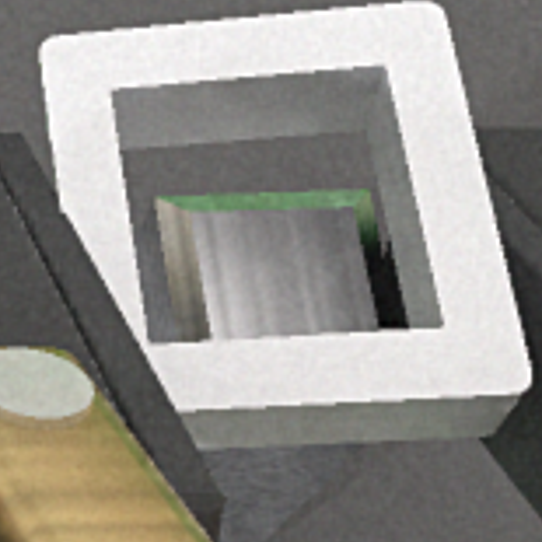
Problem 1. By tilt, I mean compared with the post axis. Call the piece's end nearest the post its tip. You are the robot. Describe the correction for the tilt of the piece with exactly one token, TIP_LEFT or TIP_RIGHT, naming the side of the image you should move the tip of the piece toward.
TIP_LEFT
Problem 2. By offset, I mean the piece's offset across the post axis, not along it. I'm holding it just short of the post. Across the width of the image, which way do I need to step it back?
To the right.
